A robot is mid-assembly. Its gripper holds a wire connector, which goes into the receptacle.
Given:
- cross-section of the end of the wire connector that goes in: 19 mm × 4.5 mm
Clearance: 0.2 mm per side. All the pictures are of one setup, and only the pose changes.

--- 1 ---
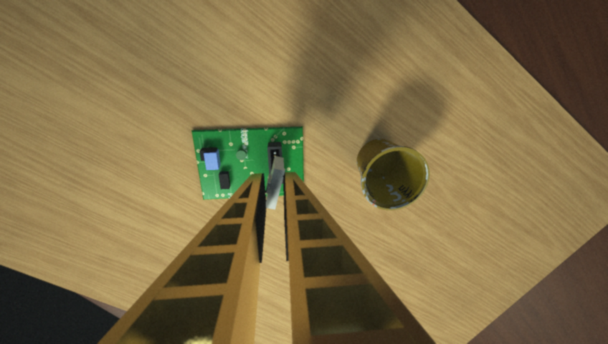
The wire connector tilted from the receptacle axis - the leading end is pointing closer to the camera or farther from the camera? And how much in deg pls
0 deg
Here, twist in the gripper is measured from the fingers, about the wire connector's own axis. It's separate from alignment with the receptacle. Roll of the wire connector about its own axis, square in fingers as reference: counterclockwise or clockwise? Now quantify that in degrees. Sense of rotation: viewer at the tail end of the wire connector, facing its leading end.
16 deg clockwise
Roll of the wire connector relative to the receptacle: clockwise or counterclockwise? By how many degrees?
16 deg clockwise
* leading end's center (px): (275, 173)
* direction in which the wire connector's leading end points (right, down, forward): [-0.09, -0.39, 0.92]

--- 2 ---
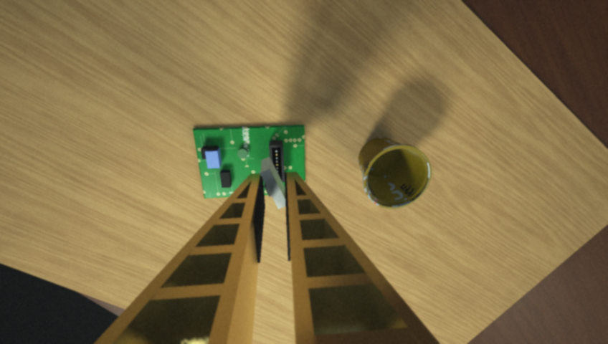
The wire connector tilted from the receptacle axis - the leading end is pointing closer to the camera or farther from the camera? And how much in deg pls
1 deg farther
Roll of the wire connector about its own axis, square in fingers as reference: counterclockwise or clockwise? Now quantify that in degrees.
21 deg counterclockwise
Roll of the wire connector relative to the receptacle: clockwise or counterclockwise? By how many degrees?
21 deg counterclockwise
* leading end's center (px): (273, 173)
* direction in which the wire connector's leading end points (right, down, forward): [-0.13, -0.38, 0.92]

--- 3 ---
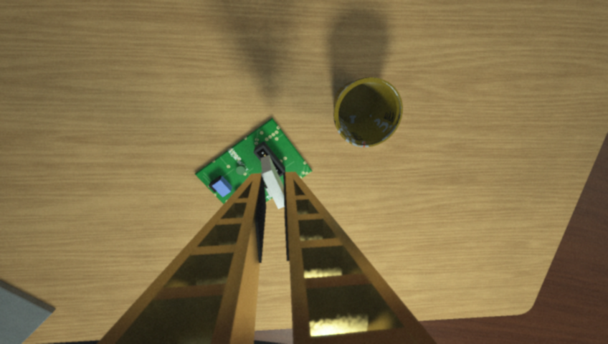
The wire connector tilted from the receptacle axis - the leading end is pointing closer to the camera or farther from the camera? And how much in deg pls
4 deg closer
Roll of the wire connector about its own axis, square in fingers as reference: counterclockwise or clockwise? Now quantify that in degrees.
19 deg counterclockwise
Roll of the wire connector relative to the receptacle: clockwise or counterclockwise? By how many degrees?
15 deg clockwise
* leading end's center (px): (272, 171)
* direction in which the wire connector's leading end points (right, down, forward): [-0.18, -0.45, 0.87]

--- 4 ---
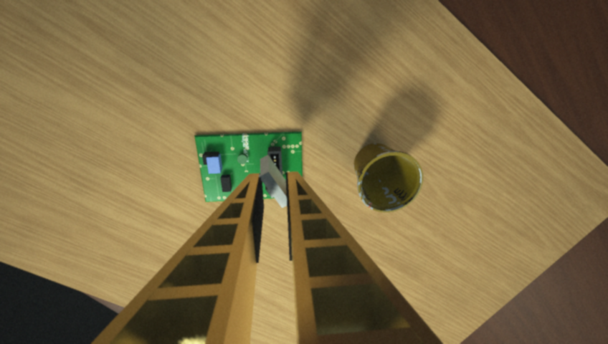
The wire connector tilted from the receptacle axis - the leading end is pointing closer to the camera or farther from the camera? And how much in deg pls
7 deg closer
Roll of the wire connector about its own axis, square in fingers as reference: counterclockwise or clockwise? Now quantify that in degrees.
28 deg counterclockwise
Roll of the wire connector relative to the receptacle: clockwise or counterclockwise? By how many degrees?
28 deg counterclockwise
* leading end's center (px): (274, 170)
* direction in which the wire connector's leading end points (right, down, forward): [-0.14, -0.49, 0.86]

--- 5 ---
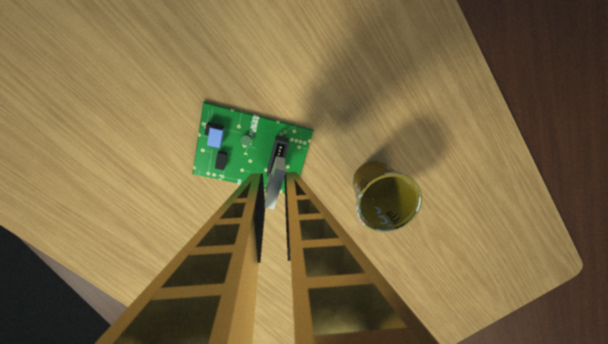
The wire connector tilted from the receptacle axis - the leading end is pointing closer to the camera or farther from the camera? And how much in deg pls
0 deg
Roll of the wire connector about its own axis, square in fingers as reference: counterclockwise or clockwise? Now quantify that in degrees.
19 deg clockwise
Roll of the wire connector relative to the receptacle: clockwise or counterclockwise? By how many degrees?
3 deg clockwise
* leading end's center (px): (275, 173)
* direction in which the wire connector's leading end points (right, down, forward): [-0.09, -0.39, 0.92]

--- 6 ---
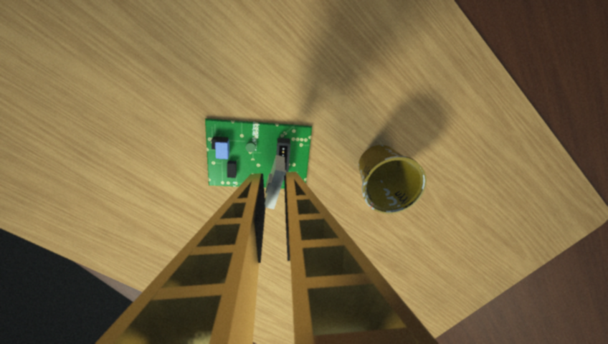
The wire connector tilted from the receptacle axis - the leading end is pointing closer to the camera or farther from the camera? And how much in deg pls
0 deg
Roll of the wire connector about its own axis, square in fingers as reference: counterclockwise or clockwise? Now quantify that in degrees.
19 deg clockwise
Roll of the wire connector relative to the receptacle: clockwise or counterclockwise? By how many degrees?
13 deg clockwise
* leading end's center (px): (275, 172)
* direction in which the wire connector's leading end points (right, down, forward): [-0.08, -0.44, 0.89]

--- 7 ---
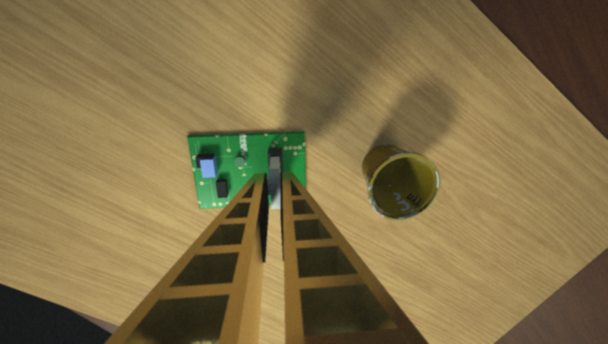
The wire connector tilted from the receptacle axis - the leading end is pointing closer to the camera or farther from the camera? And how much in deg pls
0 deg
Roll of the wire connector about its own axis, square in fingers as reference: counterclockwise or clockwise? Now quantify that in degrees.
0 deg
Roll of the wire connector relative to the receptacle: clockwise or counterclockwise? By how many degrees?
0 deg
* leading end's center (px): (276, 173)
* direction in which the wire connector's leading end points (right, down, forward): [-0.09, -0.38, 0.92]

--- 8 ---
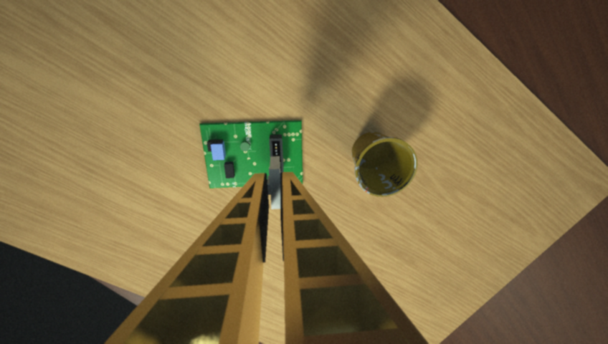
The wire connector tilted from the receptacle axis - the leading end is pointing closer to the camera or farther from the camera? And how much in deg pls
0 deg
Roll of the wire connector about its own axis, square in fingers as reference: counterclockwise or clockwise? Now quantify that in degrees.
0 deg
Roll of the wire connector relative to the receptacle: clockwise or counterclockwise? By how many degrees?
0 deg
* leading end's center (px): (276, 173)
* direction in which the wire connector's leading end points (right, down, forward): [-0.09, -0.39, 0.92]
